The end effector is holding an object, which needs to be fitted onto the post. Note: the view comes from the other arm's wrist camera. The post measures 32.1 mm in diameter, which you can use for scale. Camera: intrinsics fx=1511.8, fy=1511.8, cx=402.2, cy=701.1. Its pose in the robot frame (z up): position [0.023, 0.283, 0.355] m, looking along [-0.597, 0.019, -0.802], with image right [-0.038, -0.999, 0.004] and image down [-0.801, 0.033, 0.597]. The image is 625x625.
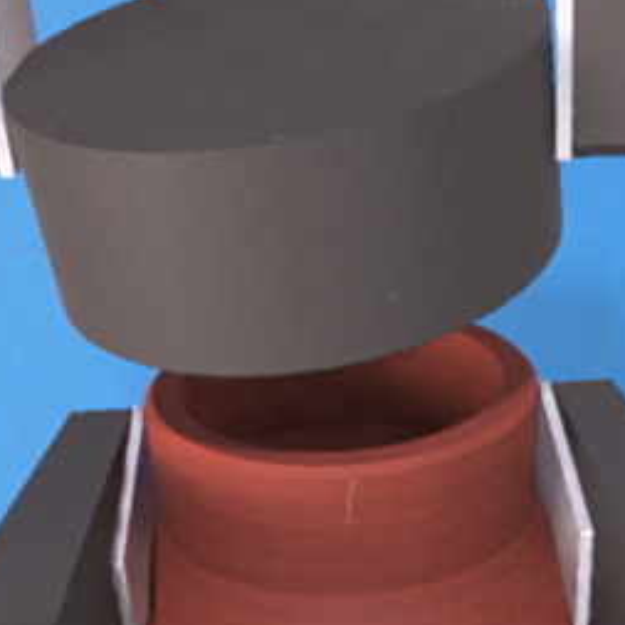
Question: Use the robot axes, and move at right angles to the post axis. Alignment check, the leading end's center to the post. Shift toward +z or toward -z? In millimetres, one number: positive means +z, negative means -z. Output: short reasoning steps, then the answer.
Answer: Move to the right ≈ 1.6 mm, along [0.00, -1.00, -0.06]
Move further from the camera ≈ 7.1 mm, along [-0.01, 0.06, -1.00]
z: 1.6 × -0.06 + 7.1 × -1.0 = -7.2 mm
So: -7.2

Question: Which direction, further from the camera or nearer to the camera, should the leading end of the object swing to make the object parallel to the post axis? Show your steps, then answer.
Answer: If it were straight, the object would be seen about 70° from end-on
It's seen about 66° from end-on
Its tail end leans 70 - 66 = 4° nearer to the camera, so its leading end points further from the camera
So: Nearer

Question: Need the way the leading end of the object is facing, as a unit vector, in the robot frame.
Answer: [-0.99, -0.09, -0.08]

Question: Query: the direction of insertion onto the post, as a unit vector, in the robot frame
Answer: [-1.00, 0.00, 0.01]

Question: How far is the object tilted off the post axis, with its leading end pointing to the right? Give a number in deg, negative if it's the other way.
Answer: 5

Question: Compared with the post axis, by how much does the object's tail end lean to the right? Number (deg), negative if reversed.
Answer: -5

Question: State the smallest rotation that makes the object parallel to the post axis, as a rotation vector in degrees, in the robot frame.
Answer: [0, 5, -5]

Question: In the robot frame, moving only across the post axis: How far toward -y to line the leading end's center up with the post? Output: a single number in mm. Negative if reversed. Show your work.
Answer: Move to the right ≈ 1.6 mm, along [0.00, -1.00, -0.06]
Move further from the camera ≈ 7.1 mm, along [-0.01, 0.06, -1.00]
y: 1.6 × -1.0 + 7.1 × 0.06 = -1.2 mm
So: 1.2

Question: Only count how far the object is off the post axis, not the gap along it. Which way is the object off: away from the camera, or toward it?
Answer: toward
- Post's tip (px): (341, 378)
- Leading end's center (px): (311, 251)
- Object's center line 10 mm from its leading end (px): (286, 113)
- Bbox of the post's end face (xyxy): [151, 305, 530, 466]
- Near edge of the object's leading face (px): (320, 372)
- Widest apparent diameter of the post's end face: 379 px
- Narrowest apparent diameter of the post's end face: 158 px
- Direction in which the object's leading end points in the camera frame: [0.13, 0.75, 0.65]
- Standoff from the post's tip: 13.1 mm
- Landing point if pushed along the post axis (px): (323, 417)
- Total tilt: 7 deg
